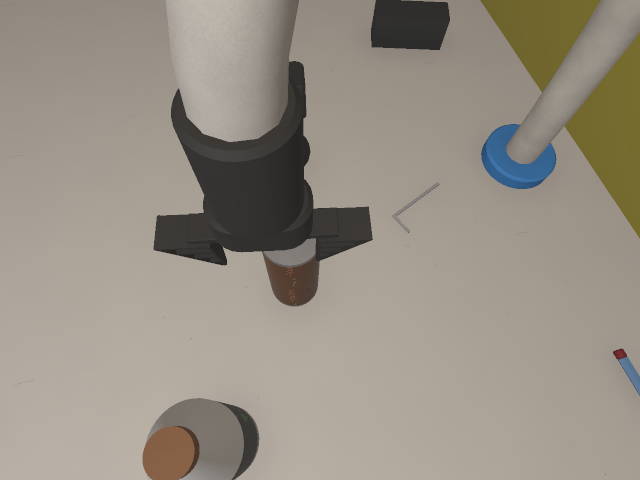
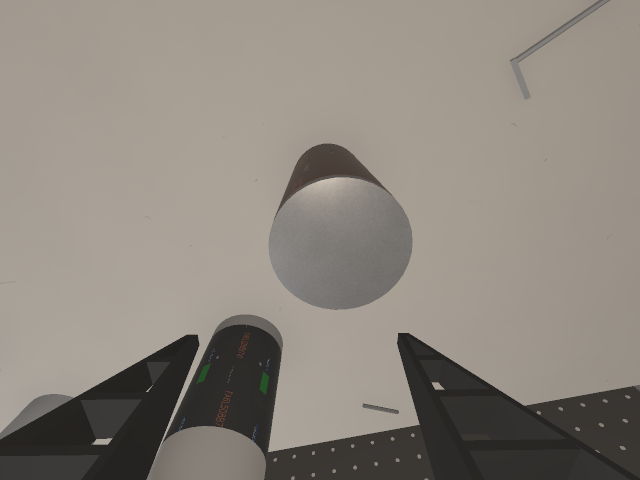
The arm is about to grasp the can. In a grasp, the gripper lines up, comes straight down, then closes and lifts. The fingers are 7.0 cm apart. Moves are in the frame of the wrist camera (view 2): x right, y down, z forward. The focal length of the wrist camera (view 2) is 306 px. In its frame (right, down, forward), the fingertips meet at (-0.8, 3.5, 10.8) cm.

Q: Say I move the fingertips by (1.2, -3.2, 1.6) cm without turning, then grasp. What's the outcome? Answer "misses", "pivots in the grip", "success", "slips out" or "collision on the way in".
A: success

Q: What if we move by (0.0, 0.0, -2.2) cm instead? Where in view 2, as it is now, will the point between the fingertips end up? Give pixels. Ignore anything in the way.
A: (293, 364)

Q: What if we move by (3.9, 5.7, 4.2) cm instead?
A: (383, 427)

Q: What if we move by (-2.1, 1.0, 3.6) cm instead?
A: (258, 335)

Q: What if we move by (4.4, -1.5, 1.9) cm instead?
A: (408, 287)
